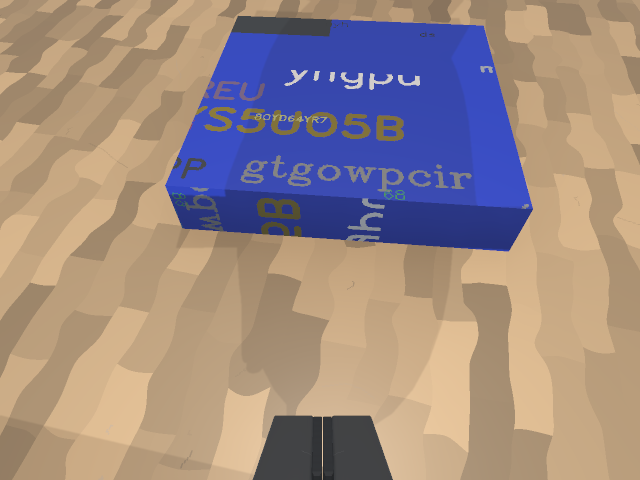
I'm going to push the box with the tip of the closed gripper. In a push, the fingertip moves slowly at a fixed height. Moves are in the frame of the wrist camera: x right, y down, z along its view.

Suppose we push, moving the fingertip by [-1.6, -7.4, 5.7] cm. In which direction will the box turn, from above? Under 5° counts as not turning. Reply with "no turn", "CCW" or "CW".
CW

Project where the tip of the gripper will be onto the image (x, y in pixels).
[274, 164]

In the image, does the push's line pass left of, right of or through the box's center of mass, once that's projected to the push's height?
Left of it
